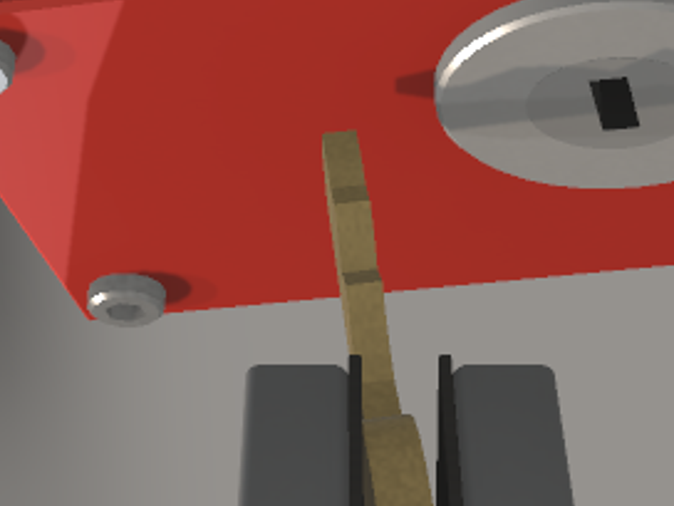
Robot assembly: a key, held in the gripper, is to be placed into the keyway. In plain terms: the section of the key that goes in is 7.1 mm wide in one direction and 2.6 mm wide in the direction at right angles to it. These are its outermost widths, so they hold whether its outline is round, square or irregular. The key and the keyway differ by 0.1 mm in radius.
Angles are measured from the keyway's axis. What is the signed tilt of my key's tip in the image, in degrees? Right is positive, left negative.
-8°
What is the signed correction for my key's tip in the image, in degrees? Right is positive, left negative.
8°
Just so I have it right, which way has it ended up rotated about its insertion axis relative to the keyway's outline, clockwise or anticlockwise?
Clockwise
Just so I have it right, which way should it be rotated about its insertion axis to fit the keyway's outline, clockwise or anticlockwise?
Anticlockwise
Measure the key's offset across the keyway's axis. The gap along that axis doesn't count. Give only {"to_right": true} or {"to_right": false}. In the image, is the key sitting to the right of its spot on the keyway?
{"to_right": false}
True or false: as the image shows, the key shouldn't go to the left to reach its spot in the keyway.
True
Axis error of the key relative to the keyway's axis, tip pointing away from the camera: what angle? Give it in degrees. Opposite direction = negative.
-1
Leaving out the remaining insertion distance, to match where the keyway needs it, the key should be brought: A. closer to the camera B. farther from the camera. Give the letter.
A
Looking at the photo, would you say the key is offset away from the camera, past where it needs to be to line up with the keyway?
Yes
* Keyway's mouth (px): (614, 104)
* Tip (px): (338, 138)
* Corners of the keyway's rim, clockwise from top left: (588, 80), (627, 76), (640, 126), (602, 130)
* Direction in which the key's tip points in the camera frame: [-0.13, -0.78, 0.61]
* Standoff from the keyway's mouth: 1.8 mm
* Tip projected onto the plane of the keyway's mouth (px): (339, 118)
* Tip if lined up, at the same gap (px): (616, 125)
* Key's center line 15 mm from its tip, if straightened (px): (336, 326)
